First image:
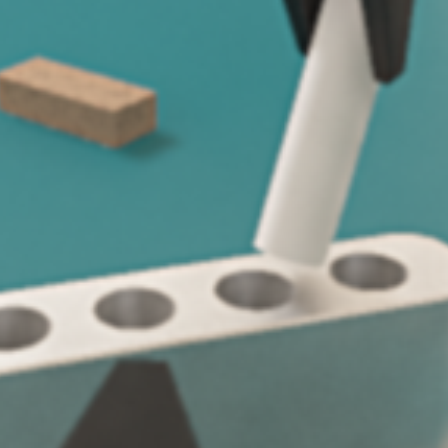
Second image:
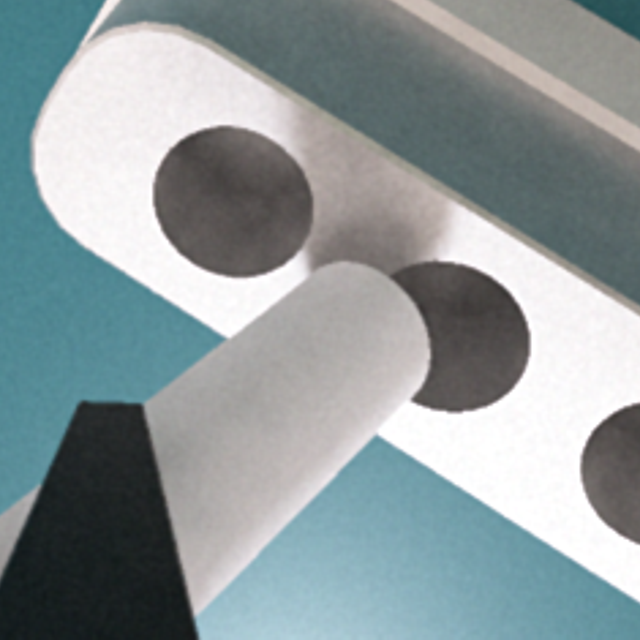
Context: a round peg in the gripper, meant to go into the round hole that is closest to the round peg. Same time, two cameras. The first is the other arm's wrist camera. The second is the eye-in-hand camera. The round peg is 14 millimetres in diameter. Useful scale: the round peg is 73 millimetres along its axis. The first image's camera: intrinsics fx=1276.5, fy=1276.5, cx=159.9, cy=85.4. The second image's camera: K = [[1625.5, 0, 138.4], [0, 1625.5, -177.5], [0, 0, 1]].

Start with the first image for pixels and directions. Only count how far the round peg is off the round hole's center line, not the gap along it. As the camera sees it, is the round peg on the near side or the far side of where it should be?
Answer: the far side
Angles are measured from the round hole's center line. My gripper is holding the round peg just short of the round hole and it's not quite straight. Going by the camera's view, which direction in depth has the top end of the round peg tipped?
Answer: Away from the camera
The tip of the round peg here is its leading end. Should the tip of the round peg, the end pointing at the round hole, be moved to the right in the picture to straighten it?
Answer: Yes
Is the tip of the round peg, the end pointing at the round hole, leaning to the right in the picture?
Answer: No
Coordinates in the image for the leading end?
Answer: (290,253)
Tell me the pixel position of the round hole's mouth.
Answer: (254,289)
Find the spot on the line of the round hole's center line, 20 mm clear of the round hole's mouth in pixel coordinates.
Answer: (255,195)
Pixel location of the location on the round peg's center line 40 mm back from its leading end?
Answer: (348,54)
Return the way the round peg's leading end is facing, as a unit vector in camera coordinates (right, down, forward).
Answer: [-0.26, 0.96, 0.13]
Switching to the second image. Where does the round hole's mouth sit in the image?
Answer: (445,337)
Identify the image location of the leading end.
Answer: (359,335)
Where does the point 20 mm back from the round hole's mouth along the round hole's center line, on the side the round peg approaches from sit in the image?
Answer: (432,459)
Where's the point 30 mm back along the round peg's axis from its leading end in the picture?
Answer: (185,490)
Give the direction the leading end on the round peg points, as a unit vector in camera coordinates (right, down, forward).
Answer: [0.56, -0.14, 0.82]
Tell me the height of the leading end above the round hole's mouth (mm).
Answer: 6 mm
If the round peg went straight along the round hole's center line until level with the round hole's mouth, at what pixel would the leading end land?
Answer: (366,305)
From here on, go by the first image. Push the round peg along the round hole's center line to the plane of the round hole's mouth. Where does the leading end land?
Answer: (289,279)
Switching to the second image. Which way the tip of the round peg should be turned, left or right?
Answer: It should be turned to the left.
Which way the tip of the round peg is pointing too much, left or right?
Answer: It points too much to the right.
